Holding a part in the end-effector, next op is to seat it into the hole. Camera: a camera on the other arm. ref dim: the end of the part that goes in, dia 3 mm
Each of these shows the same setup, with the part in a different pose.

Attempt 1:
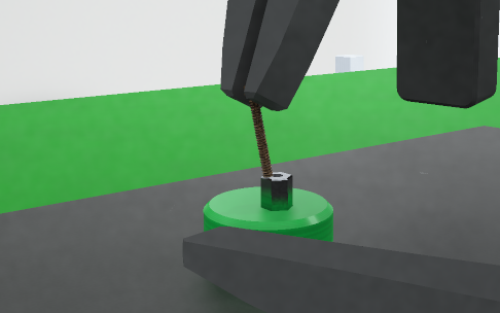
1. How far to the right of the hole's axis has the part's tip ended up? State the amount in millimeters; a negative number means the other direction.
-2

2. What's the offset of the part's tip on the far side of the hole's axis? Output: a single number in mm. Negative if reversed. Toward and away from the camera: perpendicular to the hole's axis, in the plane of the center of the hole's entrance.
-2

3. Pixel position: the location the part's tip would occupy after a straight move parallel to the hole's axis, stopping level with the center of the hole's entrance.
(268, 177)

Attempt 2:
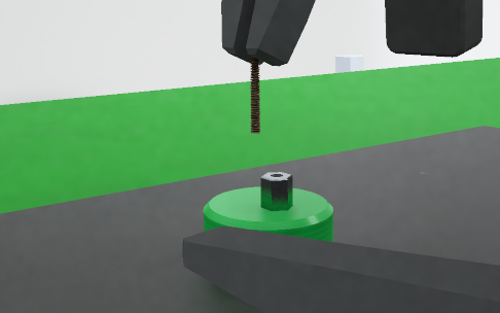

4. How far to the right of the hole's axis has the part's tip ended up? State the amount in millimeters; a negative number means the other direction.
-6

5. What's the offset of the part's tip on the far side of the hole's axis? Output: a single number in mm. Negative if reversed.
+5

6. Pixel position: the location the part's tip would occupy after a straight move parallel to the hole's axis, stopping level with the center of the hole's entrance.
(255, 171)

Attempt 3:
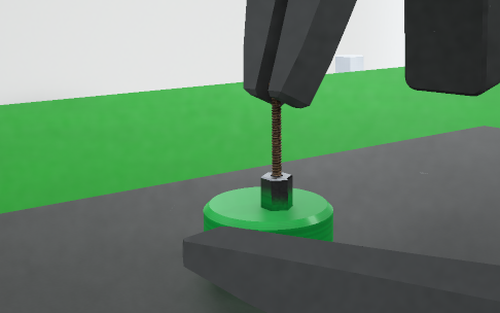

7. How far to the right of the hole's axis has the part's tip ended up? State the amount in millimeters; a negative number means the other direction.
0

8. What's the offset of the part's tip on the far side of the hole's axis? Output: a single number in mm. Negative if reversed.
0

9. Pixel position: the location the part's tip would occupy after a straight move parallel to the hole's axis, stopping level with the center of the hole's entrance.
(276, 175)

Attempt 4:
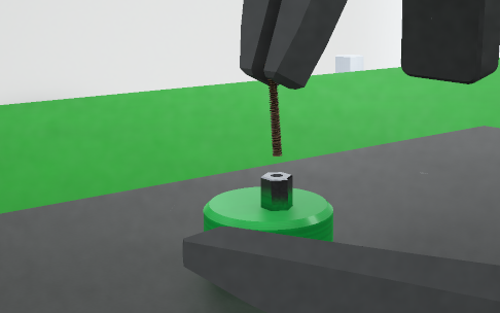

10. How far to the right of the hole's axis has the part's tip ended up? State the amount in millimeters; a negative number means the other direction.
0

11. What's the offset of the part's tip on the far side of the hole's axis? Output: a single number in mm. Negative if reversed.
+2

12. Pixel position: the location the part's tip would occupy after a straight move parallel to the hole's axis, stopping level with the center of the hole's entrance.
(277, 174)

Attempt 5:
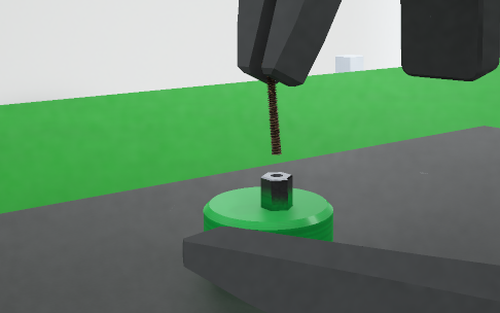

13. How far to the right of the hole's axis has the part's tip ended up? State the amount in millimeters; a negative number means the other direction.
0

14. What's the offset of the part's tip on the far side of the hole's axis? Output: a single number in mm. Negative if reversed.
-1

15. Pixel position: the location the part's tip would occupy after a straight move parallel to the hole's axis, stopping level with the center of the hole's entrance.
(276, 176)
